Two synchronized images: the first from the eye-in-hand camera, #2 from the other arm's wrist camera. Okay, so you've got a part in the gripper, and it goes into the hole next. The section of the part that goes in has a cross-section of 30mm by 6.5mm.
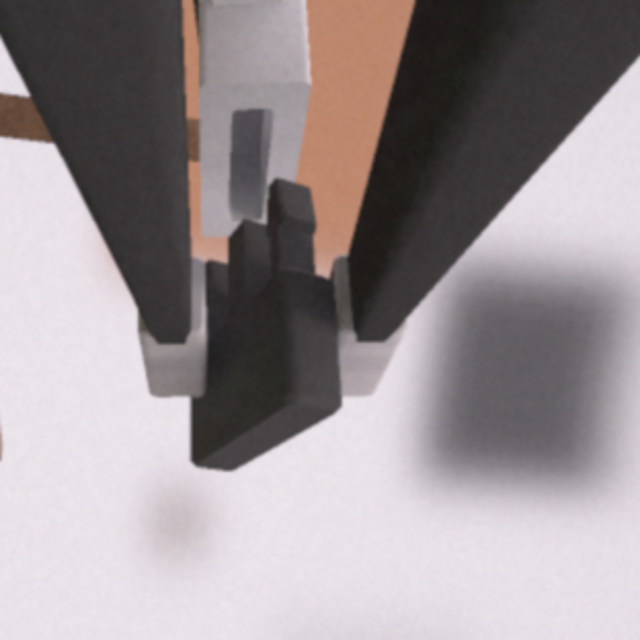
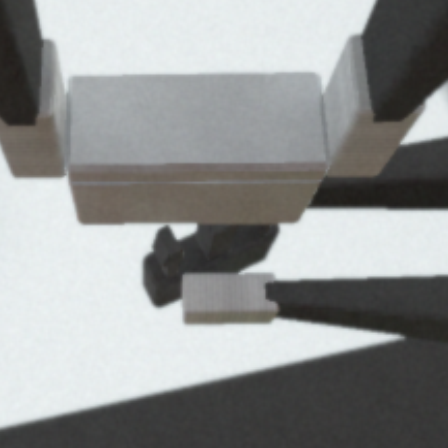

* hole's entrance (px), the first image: (248, 171)
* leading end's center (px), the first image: (252, 230)
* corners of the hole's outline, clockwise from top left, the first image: (231, 109), (274, 108), (262, 220), (227, 221)
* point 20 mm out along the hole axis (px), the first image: (250, 261)
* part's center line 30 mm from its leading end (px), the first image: (256, 392)
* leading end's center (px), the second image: (219, 216)
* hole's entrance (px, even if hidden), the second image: (186, 179)
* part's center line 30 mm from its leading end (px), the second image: (207, 260)
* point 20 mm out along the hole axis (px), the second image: (181, 217)
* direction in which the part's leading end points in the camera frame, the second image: [-0.04, -0.36, -0.93]
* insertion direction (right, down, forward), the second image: [-0.04, -0.36, -0.93]
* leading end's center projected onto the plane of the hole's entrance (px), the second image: (229, 180)
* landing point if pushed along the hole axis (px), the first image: (249, 140)

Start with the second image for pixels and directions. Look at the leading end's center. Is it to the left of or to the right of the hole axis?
right

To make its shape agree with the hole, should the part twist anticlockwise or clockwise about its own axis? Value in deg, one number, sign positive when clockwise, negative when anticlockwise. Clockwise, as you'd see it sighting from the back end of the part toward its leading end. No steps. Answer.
-25

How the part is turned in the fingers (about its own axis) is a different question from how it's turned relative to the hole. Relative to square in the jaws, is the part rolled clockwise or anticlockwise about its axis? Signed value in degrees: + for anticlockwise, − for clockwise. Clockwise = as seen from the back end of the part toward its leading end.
-25
